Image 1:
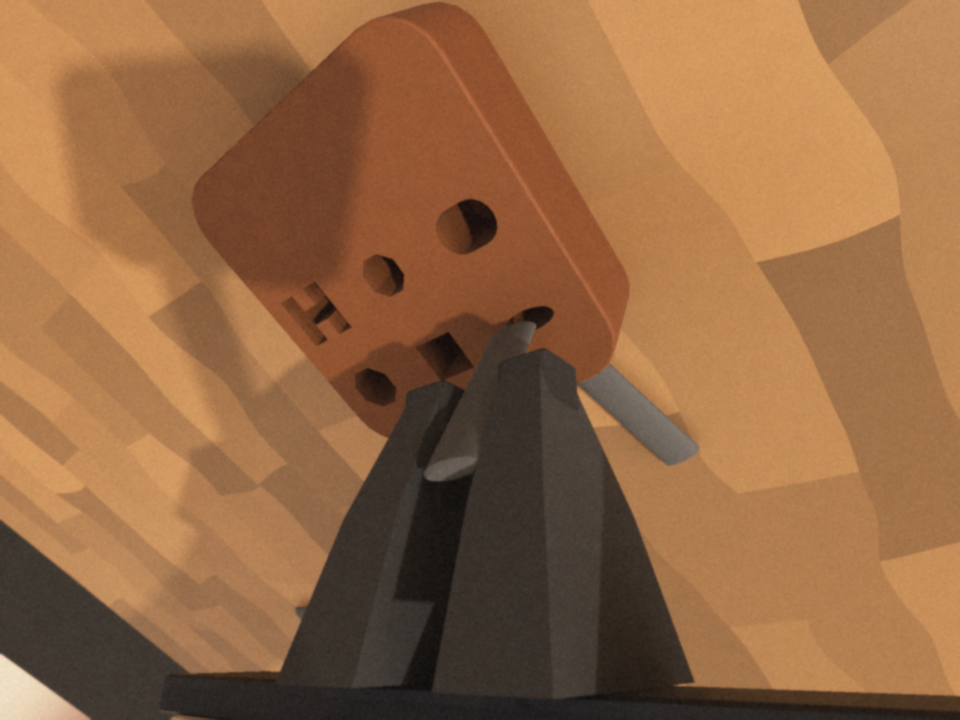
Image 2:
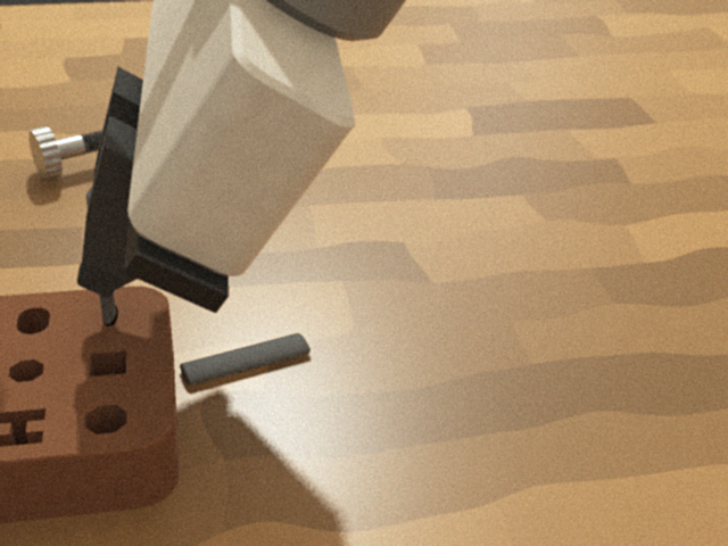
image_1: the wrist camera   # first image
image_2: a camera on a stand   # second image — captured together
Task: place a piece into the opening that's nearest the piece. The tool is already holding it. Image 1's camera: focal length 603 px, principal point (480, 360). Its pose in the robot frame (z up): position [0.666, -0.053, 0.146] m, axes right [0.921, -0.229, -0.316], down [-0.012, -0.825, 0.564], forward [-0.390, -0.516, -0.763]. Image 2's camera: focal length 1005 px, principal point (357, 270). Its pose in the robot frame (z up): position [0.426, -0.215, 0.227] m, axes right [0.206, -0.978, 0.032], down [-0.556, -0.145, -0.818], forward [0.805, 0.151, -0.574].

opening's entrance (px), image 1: (528, 320)
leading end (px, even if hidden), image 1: (513, 331)
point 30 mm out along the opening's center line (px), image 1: (477, 424)
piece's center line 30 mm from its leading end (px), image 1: (467, 434)
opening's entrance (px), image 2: (110, 314)
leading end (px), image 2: (109, 315)
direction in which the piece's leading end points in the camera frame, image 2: [-0.02, 0.85, 0.52]
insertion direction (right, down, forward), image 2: [-0.03, 0.82, 0.57]
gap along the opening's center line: 1.9 mm
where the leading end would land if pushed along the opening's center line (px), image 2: (110, 320)
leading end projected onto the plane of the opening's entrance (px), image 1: (516, 326)

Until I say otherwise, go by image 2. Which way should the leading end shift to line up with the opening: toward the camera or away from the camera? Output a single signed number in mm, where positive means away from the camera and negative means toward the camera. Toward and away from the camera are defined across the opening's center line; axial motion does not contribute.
2.9

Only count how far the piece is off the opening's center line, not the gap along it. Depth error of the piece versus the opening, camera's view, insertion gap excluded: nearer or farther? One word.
nearer

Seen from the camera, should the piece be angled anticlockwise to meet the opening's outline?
Yes

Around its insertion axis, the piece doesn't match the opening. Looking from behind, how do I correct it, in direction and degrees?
Counter-clockwise by 3°

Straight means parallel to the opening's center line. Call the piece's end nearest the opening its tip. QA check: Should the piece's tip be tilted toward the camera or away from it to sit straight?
The tip should be tilted 3° away from the camera.

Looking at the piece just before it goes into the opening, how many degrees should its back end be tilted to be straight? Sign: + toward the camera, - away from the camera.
+3°
